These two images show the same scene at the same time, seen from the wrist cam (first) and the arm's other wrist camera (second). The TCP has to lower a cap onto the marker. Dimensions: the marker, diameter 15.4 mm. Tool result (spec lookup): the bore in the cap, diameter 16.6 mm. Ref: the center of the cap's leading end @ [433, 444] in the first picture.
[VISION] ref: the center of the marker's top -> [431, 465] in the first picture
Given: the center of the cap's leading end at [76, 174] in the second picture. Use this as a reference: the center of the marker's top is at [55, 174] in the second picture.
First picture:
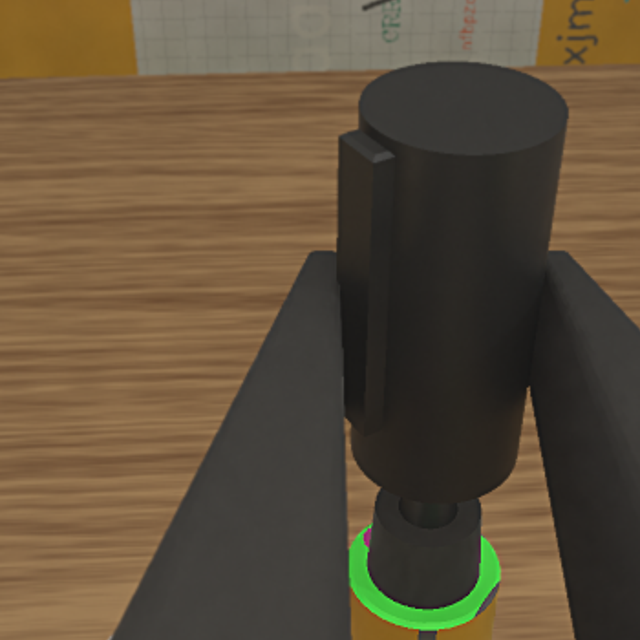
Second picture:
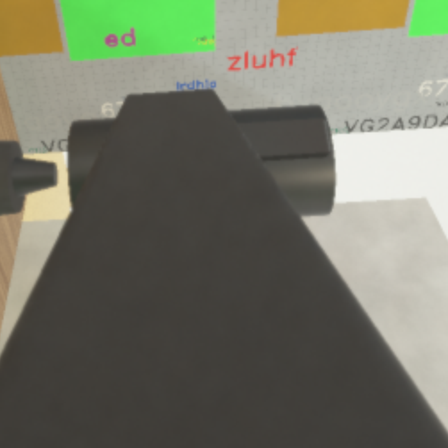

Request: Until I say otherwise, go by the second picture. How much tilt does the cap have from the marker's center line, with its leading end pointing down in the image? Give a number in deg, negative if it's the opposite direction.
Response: -0.1
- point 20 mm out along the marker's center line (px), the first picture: [442, 340]
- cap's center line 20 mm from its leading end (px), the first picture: [444, 314]
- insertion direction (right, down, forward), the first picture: [0.00, 0.79, 0.61]
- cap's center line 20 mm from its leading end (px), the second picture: [182, 167]
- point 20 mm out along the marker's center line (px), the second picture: [160, 167]
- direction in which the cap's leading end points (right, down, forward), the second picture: [-1.00, 0.07, 0.05]
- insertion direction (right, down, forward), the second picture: [-1.00, 0.07, 0.05]
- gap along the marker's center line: 4 mm
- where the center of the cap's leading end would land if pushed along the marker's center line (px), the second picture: [55, 175]
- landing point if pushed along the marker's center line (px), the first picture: [431, 468]
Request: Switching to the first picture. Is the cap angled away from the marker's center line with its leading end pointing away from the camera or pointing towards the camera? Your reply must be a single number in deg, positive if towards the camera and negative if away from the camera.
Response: 0.0
